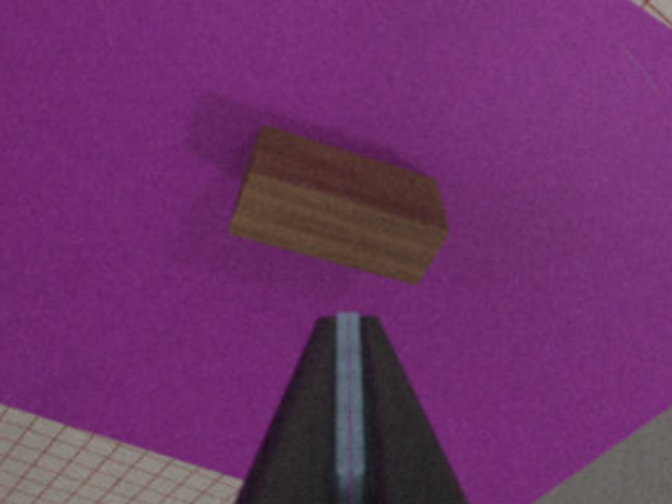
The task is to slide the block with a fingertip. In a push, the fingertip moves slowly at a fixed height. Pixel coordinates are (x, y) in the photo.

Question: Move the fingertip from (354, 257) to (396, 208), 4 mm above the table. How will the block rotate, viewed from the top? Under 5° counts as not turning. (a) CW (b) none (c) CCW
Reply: c
